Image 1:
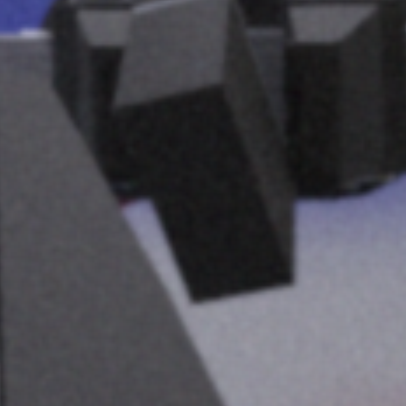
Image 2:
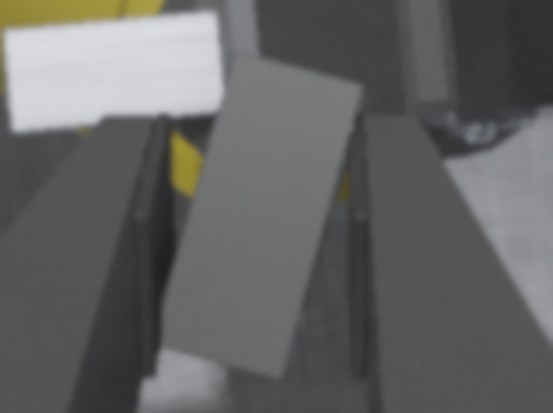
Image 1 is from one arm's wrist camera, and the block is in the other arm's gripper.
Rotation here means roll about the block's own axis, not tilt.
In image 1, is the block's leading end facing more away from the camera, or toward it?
Toward

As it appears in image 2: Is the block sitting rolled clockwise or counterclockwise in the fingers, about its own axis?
Clockwise

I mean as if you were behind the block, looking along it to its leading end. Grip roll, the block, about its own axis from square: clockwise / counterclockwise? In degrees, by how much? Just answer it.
16° clockwise

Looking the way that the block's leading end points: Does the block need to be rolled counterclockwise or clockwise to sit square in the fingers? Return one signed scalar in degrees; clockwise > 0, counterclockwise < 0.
-16

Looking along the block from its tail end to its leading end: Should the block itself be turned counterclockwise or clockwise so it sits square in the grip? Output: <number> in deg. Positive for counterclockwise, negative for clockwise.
16
